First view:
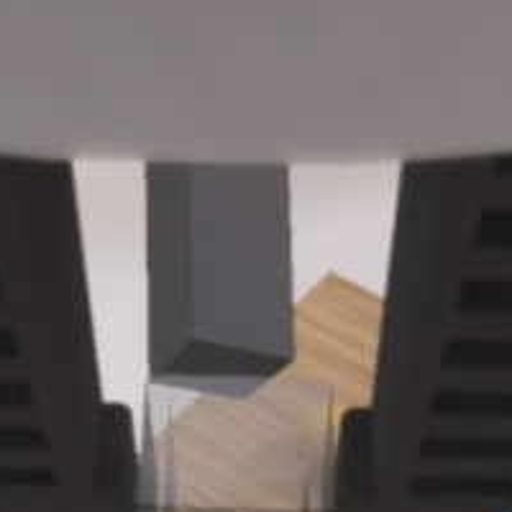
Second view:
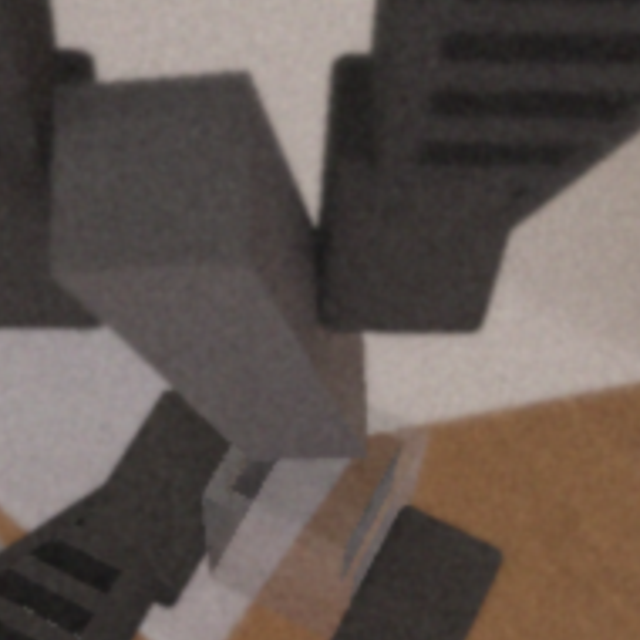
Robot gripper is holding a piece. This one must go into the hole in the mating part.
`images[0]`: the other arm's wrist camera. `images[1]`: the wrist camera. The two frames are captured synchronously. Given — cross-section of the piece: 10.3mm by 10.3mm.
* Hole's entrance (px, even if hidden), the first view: (239, 434)
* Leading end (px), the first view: (220, 371)
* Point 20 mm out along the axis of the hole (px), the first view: (244, 266)
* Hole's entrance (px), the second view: (317, 462)
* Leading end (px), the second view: (308, 401)
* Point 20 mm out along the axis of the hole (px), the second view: (326, 363)
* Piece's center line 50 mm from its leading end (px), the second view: (181, 216)
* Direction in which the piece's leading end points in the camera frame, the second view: [0.17, 0.22, 0.96]
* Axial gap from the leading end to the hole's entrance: 8.4 mm
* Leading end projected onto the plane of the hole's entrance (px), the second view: (305, 440)
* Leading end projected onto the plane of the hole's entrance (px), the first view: (217, 444)
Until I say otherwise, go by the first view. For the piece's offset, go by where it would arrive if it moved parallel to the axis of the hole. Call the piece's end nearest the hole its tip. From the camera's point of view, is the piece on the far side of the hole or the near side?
The far side
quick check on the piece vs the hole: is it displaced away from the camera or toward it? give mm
away from the camera, 1.5 mm
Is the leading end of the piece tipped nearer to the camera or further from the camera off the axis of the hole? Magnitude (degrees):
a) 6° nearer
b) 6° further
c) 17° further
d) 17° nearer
c
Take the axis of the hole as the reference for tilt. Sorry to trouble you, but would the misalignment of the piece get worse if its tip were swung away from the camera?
Yes
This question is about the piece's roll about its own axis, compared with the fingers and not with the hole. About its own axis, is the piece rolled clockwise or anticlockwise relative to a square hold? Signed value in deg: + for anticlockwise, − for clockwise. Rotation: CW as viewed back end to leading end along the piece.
1
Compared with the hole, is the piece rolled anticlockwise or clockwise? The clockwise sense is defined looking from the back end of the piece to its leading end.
Anticlockwise
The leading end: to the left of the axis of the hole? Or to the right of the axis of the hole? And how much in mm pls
Left, 1.9 mm
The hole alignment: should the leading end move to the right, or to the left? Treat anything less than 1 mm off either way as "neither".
Right
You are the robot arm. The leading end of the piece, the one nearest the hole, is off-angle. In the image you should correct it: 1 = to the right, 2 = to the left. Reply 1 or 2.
2
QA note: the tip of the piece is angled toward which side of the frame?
Right
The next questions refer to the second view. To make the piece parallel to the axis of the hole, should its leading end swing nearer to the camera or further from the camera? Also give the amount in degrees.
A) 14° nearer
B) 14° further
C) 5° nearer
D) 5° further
A
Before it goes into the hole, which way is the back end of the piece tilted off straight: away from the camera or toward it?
The back end is tilted 14° toward the camera.
